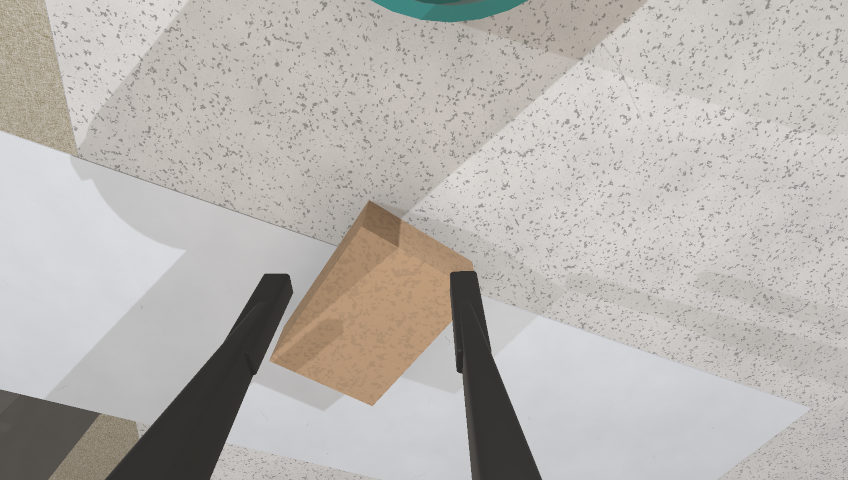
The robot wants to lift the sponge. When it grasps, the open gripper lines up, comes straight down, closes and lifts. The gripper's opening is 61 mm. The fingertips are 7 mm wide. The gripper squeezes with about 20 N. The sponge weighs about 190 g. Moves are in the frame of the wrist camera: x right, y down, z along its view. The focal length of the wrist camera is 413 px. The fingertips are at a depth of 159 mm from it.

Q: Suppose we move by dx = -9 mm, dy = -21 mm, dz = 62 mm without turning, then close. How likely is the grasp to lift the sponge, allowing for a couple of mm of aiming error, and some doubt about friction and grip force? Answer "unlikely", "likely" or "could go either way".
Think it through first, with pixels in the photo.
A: Open fingertips: [311, 231] and [425, 230]
Their height above the table: 12 mm
Way in: clear.
The fingers overlap it by 19 mm from their tips.
They only catch its edge, so the first finger pushes it aside.
Answer: unlikely

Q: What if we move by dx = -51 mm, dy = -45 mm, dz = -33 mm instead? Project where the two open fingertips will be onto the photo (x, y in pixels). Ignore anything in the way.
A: [91, 147] and [289, 144]

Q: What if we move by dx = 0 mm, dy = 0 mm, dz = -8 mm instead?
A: [285, 285] and [451, 283]

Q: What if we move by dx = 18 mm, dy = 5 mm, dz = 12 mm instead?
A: [345, 291] and [492, 289]

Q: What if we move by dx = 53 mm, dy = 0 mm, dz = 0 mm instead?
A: [429, 283] and [588, 281]

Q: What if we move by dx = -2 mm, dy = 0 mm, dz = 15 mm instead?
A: [298, 279] and [442, 278]

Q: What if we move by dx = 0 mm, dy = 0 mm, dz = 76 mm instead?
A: [334, 269] and [441, 268]

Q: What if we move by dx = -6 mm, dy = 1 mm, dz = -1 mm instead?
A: [276, 286] and [435, 285]

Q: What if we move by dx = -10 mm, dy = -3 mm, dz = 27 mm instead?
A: [290, 270] and [424, 268]
